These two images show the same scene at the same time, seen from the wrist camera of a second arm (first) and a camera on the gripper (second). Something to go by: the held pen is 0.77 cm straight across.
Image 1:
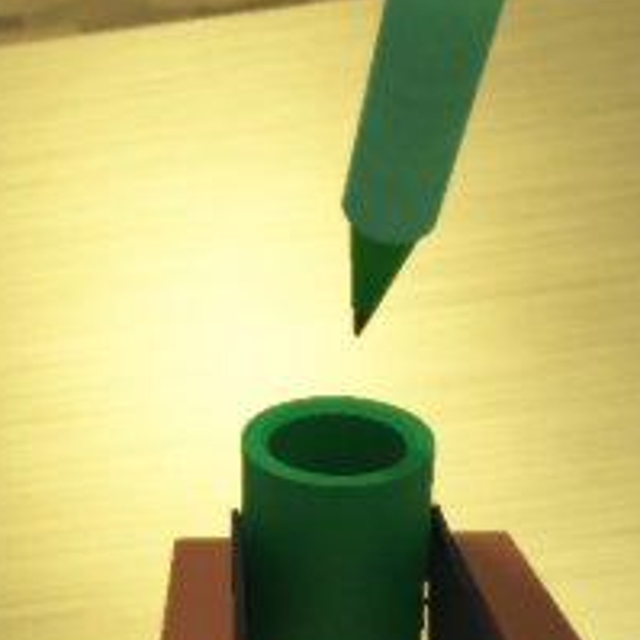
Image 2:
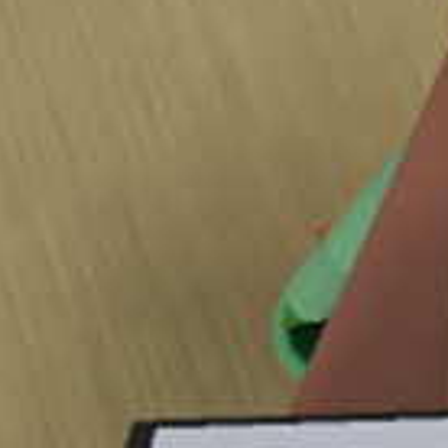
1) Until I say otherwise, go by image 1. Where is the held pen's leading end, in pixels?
(356, 334)

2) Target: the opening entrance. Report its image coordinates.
(337, 437)

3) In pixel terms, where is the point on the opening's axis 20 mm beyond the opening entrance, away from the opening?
(344, 216)

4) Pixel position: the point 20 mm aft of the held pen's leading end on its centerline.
(400, 168)

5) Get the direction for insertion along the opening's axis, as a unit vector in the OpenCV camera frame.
[0.01, 0.91, 0.42]

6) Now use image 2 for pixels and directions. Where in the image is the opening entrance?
(327, 322)

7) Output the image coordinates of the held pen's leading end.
(284, 326)

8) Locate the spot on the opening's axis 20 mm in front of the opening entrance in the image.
(306, 324)

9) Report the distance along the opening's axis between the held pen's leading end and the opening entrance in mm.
7.6 mm

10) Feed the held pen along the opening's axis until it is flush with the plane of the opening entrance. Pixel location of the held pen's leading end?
(292, 325)

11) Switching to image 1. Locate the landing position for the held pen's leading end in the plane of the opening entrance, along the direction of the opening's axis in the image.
(354, 411)

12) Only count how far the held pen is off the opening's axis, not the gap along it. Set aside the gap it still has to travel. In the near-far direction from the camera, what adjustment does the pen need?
Move it nearer the camera.

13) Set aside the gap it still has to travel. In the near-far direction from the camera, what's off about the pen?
It's too far from the camera.

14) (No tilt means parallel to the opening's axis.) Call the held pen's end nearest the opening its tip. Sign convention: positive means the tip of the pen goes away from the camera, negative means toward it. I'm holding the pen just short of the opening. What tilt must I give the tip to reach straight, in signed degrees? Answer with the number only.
-28

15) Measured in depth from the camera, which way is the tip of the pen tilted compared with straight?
Away from the camera

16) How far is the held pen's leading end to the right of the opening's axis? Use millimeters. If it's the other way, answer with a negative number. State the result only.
1.4

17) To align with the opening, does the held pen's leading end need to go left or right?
left

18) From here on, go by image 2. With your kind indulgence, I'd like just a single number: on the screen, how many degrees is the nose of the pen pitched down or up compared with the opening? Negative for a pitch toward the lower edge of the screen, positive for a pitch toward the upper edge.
-16°
